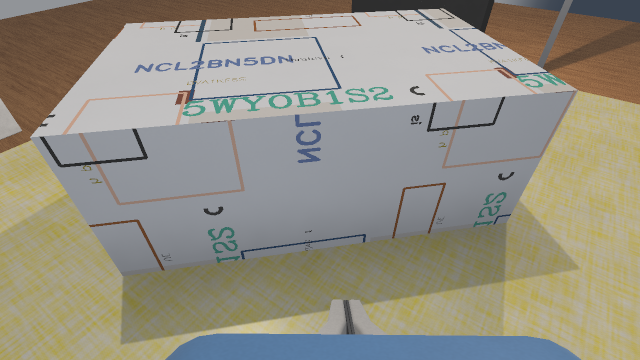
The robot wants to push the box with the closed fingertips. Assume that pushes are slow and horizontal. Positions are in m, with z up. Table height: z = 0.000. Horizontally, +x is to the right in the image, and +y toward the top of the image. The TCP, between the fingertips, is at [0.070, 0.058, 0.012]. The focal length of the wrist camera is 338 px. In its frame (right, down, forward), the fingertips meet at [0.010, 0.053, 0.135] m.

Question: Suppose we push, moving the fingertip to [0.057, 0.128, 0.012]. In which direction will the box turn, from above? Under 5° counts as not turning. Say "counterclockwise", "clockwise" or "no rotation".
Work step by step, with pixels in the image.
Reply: The push goes from [345, 312] to [316, 192].
In the image, it goes mostly up.
The center of mass is at [310, 119]. Projected to the push's height, it's at [310, 158].
The push's line passes through the center of mass.
Pushing up, through the center of mass, slides it with almost no turn.
Answer: no rotation

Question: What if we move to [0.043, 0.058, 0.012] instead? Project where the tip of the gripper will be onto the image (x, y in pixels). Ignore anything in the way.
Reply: [278, 312]

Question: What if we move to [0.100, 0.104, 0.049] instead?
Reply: [414, 167]

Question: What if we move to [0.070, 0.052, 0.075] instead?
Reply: [359, 215]
